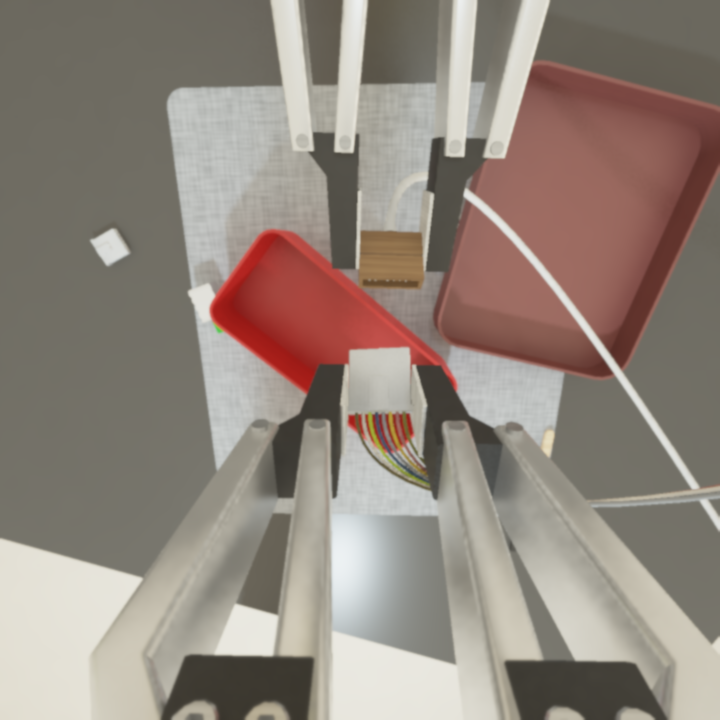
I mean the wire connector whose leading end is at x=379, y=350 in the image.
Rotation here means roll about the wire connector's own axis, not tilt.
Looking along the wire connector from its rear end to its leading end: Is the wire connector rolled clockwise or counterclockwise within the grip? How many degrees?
8.9° counterclockwise
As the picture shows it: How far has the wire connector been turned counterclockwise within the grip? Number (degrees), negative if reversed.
8.9
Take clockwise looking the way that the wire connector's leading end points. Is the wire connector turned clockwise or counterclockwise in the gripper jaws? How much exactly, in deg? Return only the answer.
8.9° counterclockwise
